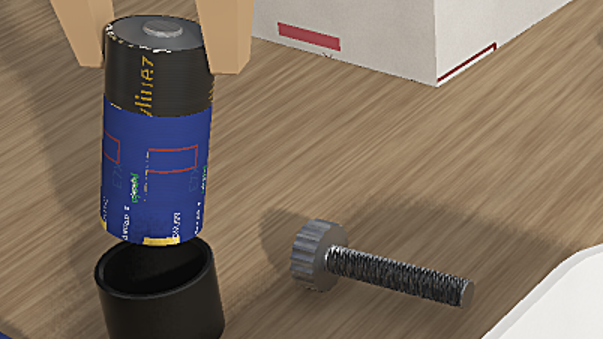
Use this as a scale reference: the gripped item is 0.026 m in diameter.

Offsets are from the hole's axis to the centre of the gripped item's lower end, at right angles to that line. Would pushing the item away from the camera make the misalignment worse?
Yes
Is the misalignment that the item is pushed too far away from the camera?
Yes
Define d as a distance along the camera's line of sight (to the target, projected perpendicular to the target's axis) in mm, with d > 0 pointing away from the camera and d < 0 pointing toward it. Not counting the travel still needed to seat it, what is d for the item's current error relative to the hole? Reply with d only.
3.7
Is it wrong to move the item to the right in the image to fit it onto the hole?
Yes
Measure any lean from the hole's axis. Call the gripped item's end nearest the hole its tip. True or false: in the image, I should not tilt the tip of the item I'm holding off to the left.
True
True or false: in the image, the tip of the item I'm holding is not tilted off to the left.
False
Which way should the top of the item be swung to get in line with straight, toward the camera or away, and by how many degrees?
Toward the camera, 2°
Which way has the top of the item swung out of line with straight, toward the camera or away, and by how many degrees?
Away from the camera, 2°
